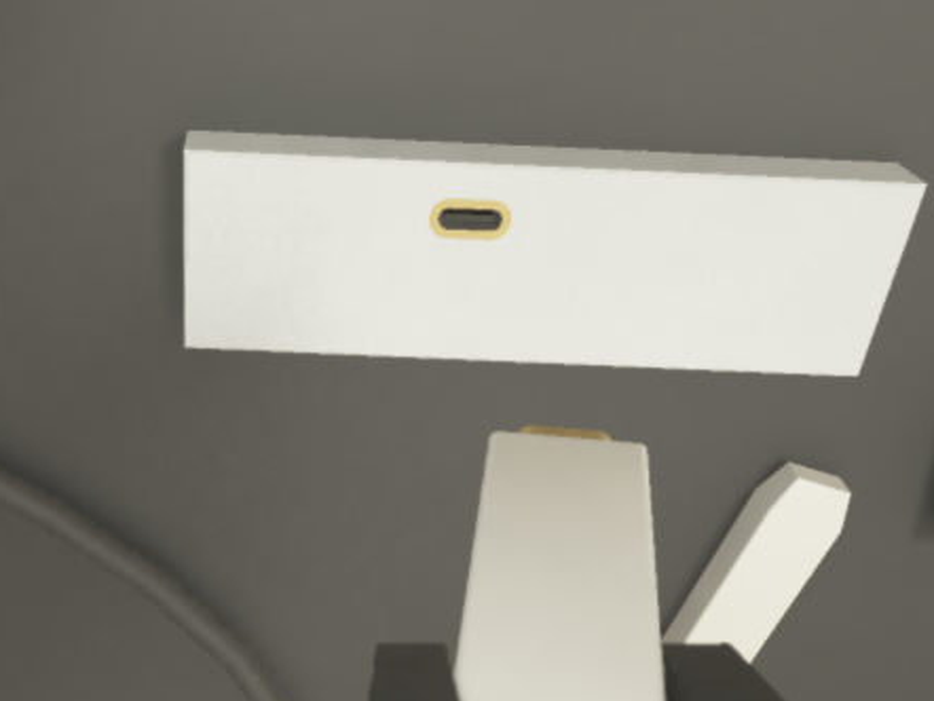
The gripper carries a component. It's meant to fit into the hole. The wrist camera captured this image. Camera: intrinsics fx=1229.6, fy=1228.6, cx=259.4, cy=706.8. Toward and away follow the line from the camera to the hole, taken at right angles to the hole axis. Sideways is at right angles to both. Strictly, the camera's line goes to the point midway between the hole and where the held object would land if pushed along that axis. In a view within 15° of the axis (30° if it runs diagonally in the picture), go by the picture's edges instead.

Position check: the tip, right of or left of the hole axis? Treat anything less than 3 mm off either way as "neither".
neither
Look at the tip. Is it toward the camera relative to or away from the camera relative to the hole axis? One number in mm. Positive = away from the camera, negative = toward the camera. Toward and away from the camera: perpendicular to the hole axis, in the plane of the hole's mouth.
0
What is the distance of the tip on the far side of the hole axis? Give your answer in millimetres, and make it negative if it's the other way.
0
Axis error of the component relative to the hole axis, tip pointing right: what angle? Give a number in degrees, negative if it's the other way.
10
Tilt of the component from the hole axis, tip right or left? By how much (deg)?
right, 10 degrees
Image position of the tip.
[563, 439]
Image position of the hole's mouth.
[470, 219]
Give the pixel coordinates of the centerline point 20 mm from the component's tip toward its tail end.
[558, 552]
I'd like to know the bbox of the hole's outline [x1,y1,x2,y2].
[437, 207, 502, 231]
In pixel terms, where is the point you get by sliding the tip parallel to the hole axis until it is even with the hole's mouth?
[473, 215]
